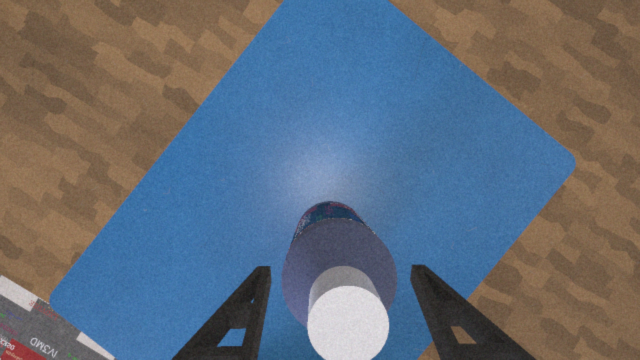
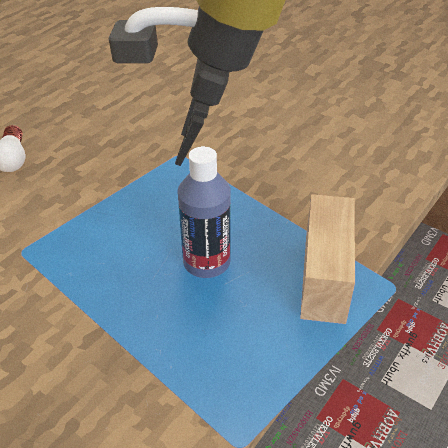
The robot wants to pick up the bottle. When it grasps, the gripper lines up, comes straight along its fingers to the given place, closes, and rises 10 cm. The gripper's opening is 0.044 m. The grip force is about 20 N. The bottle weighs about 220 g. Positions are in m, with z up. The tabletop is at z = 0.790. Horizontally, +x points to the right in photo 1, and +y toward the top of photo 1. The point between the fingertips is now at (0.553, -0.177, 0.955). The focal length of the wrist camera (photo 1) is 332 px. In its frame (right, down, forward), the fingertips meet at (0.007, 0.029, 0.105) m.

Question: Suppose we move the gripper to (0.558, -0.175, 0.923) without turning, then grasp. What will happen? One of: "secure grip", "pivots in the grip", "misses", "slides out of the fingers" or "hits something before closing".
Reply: slides out of the fingers

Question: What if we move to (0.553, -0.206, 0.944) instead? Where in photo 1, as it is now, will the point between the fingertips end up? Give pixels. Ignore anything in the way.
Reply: (338, 345)

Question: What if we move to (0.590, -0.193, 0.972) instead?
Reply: (483, 351)

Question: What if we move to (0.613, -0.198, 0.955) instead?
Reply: (529, 336)

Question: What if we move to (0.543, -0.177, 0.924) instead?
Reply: (311, 249)

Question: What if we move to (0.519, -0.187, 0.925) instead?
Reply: (252, 274)

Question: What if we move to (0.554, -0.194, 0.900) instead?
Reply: (334, 272)

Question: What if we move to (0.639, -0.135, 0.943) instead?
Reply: (586, 142)
